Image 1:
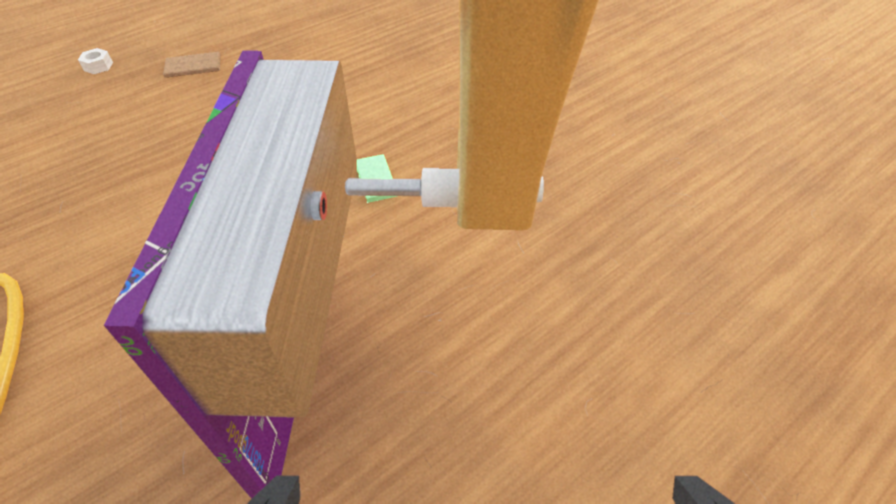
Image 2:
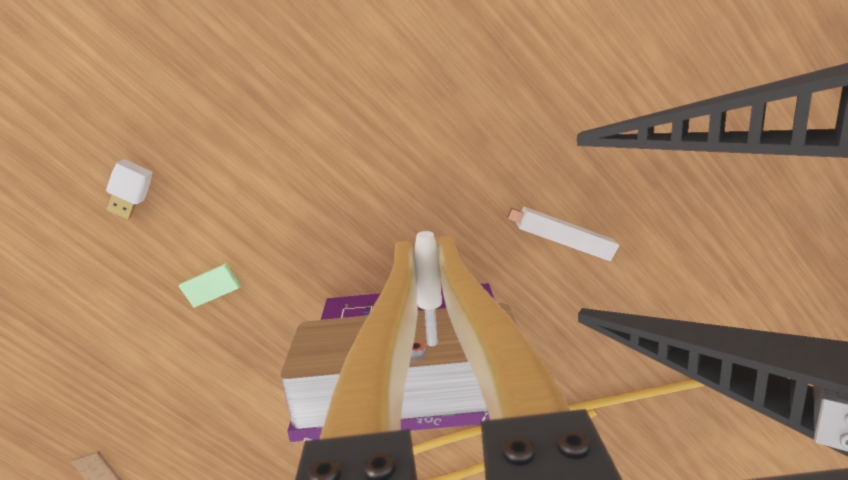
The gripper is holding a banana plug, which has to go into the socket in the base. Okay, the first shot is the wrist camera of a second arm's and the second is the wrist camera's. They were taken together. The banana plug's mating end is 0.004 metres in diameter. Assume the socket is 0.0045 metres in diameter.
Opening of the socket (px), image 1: [323, 205]
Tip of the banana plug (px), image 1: [346, 187]
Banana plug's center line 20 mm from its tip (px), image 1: [431, 187]
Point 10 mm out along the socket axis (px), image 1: [361, 206]
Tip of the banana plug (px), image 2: [432, 344]
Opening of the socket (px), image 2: [415, 346]
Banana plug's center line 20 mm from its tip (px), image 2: [429, 298]
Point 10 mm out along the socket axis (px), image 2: [413, 325]
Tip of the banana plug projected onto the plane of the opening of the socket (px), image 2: [434, 363]
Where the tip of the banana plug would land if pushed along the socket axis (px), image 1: [308, 186]
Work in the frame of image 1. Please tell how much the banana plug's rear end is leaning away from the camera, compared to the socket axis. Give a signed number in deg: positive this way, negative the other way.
-2
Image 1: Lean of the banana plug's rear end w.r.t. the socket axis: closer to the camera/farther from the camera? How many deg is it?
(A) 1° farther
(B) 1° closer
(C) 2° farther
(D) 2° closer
D
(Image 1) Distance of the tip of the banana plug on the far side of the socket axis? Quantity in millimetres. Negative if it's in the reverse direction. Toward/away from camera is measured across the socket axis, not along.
-14.3
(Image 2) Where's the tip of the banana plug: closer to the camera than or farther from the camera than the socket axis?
Closer
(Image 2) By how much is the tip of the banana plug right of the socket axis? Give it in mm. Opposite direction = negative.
+6.7
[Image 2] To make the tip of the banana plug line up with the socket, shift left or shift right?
Left
